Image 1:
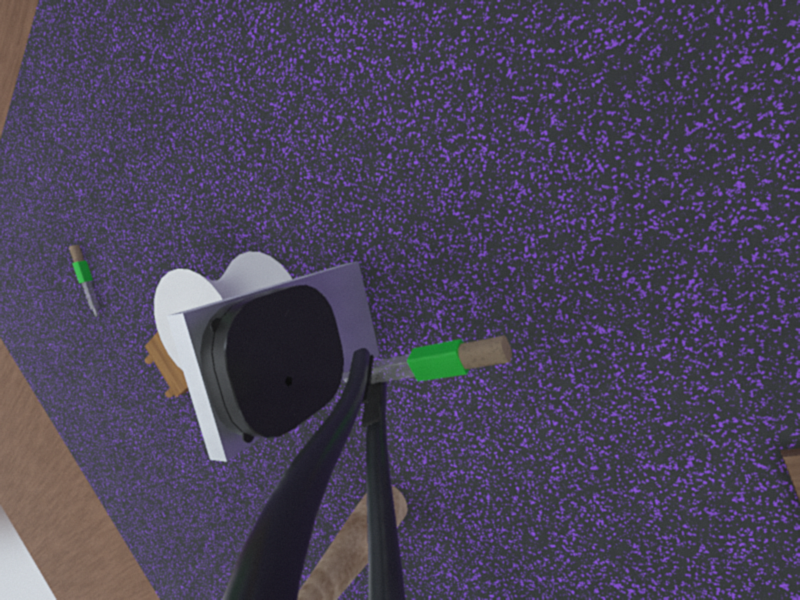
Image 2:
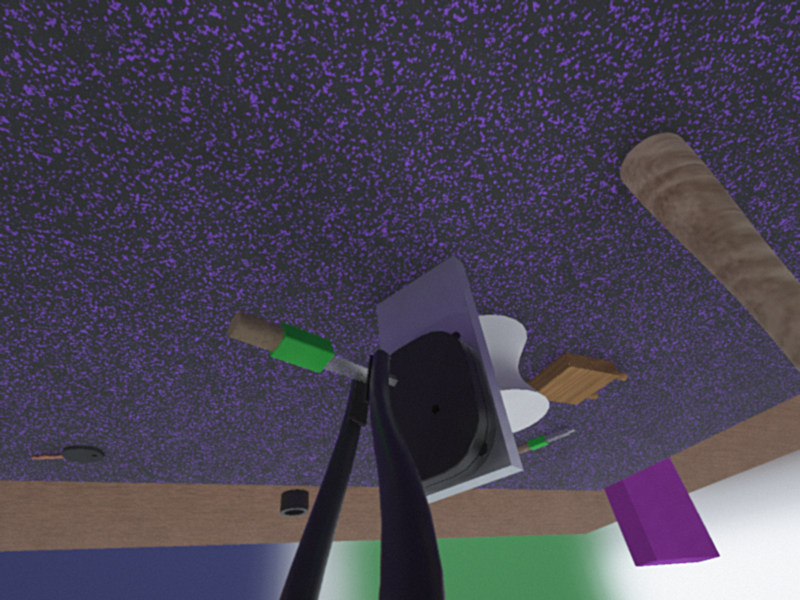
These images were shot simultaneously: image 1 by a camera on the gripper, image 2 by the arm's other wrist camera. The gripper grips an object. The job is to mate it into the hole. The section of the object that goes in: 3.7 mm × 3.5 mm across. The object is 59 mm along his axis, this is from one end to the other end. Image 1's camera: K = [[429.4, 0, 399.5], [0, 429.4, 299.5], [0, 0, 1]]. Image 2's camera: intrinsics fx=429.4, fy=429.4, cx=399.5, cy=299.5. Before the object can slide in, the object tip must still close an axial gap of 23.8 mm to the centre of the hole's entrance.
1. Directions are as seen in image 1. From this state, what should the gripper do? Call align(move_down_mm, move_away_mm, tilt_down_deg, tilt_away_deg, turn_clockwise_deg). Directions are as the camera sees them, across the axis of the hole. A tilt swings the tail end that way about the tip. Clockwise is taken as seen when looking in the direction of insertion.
align(1.1, -2.9, 7, 3, 17)
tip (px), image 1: (345, 377)
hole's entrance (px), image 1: (288, 381)
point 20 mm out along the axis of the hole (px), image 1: (331, 380)
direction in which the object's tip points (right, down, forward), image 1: [-0.83, 0.23, 0.51]
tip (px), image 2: (394, 381)
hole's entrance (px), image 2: (435, 408)
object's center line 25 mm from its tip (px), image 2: (335, 360)
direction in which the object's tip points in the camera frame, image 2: [0.73, 0.38, 0.57]
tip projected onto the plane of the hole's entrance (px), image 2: (434, 401)
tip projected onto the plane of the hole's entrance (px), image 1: (294, 378)

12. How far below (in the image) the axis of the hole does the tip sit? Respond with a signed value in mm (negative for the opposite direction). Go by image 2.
-2

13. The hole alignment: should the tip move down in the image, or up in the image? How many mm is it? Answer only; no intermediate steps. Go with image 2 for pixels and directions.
2 mm down

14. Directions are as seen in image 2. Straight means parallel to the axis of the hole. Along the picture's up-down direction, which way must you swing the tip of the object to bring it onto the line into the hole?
Downward

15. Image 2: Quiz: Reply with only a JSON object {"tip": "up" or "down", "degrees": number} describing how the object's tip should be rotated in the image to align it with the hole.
{"tip": "down", "degrees": 4.9}
